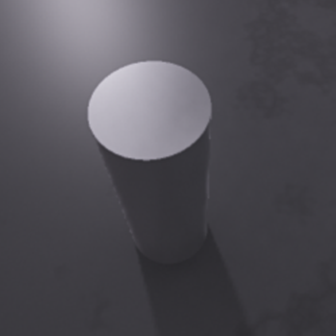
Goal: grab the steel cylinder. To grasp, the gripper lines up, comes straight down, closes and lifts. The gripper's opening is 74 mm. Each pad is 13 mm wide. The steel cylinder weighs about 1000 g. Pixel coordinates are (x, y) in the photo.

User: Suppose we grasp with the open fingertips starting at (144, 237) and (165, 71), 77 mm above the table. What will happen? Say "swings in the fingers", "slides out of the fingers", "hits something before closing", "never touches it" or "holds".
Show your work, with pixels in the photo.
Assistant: Way in: clear.
The fingers overlap it by 23 mm from their tips.
Width at the pads: 40 mm
Once gripped, the pads press on it head-on.
Weight: about 1000 g
Center of mass: (162, 182), 1 mm horizontally from the middle of where it's gripped
The pads can hold that.
Answer: holds
